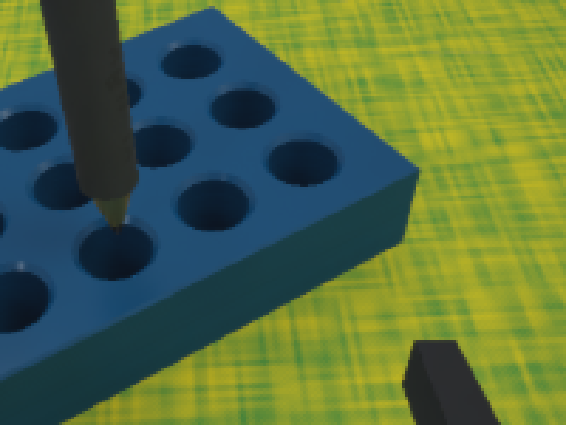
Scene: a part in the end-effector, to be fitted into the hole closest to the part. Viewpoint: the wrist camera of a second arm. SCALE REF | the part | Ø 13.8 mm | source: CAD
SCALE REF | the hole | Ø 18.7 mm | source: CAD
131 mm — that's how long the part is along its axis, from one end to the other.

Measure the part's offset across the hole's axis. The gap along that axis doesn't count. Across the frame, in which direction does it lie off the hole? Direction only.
right
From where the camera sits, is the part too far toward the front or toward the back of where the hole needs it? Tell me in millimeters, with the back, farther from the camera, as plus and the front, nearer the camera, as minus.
+1.8 mm
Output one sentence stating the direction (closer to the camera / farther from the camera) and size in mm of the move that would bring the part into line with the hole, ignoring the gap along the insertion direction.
Move it 1.8 mm closer to the camera.
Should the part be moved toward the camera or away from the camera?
toward the camera
